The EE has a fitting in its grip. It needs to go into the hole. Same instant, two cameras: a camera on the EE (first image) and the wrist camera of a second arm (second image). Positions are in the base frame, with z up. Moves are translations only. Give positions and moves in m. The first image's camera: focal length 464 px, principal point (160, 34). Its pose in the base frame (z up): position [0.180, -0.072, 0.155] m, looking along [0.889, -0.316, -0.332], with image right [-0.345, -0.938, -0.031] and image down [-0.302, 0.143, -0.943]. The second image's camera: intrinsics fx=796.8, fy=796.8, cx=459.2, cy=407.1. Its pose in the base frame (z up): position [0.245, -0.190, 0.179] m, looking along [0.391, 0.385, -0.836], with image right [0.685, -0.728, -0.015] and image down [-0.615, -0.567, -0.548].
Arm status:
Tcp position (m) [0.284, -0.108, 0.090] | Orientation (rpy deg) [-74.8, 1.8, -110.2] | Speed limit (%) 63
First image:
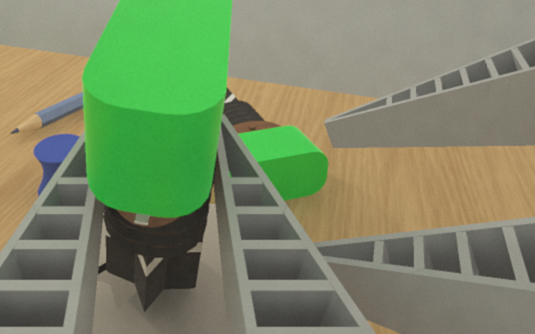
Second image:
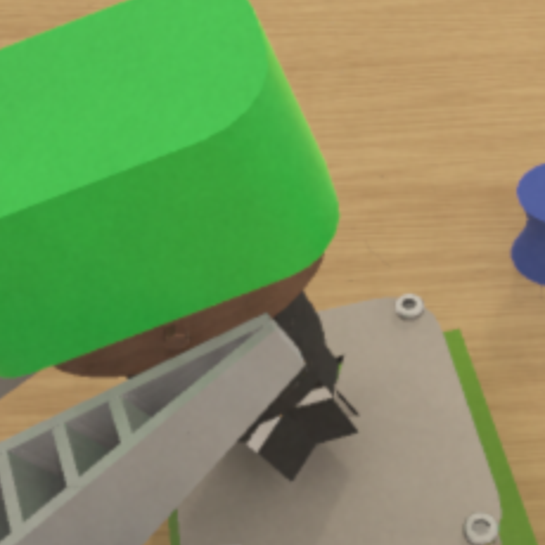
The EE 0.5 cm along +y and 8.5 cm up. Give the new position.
[0.284, -0.103, 0.175]

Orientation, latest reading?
[-74.8, 1.8, -110.2]

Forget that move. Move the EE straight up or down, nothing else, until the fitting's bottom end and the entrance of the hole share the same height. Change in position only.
[0.000, 0.000, -0.003]
